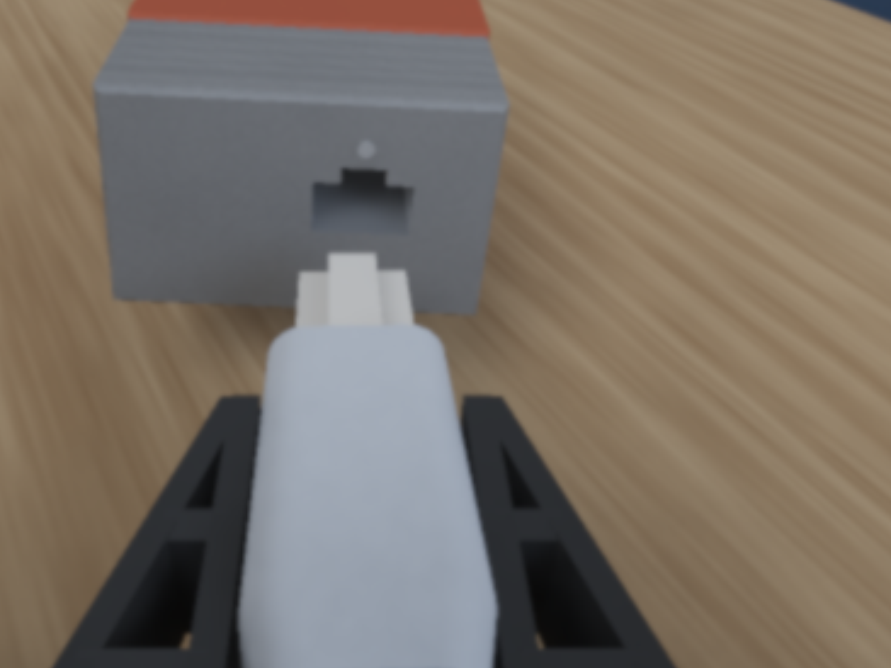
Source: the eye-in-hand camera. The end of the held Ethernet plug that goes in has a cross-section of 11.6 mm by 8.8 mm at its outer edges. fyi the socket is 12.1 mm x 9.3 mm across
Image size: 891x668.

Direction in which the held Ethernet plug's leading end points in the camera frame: [-0.03, -0.33, 0.94]
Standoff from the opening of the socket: 11.6 mm
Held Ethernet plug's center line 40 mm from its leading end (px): (366, 596)
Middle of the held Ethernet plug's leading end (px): (352, 296)

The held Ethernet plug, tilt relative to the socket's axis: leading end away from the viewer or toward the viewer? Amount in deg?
Away, 9°

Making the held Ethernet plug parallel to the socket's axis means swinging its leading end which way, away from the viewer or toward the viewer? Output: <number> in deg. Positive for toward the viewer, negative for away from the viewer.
9

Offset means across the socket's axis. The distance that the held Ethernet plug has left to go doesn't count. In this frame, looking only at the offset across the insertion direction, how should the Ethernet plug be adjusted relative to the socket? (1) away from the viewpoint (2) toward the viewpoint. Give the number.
2

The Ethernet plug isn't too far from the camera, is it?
Yes, it is.
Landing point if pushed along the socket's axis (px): (352, 234)

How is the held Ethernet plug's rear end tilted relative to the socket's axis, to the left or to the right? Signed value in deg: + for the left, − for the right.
-1
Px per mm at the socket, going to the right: 8.3
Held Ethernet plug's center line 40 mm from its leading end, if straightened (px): (353, 659)
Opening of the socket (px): (361, 209)
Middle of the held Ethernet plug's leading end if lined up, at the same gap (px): (362, 269)

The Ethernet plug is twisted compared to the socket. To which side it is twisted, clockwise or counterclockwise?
Counterclockwise

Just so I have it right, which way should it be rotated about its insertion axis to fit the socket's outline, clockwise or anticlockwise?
Clockwise
